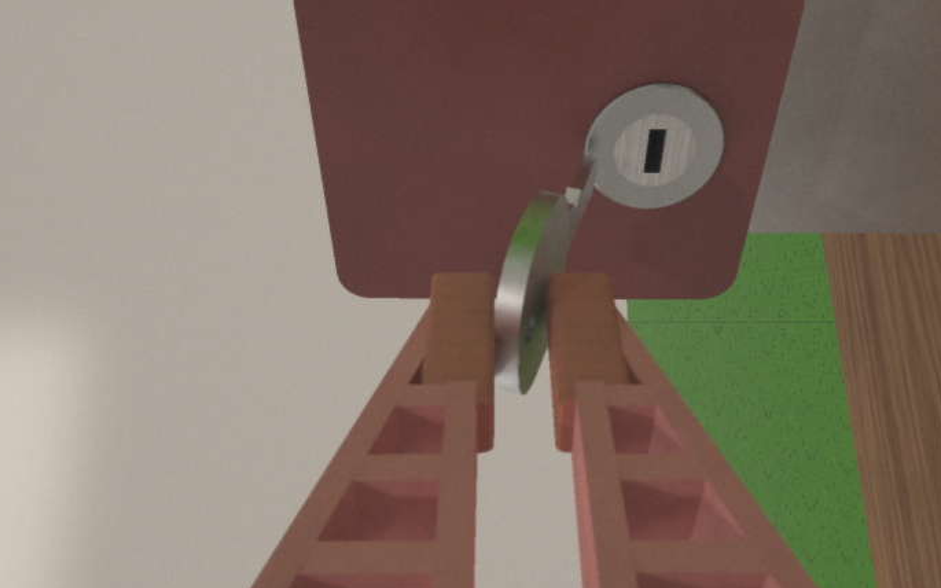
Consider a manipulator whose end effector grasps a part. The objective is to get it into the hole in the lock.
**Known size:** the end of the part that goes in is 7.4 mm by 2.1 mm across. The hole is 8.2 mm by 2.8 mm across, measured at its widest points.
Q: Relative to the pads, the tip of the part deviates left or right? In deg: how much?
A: right, 18°

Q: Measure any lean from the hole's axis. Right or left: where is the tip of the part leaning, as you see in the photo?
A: right

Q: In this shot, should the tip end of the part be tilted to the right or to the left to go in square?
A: It should be tilted to the left.

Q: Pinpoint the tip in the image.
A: [592, 162]

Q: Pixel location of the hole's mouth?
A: [654, 151]

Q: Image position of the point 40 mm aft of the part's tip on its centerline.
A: [522, 316]

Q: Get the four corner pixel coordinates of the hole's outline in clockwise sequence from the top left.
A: [649, 128], [666, 129], [659, 172], [643, 172]

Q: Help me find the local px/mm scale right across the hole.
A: 6.2

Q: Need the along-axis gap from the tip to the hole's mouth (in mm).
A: 3.1 mm

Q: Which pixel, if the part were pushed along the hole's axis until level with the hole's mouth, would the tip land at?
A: [590, 152]

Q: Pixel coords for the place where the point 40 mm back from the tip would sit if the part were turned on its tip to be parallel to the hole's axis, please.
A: [622, 325]

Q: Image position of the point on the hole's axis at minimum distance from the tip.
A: [657, 160]
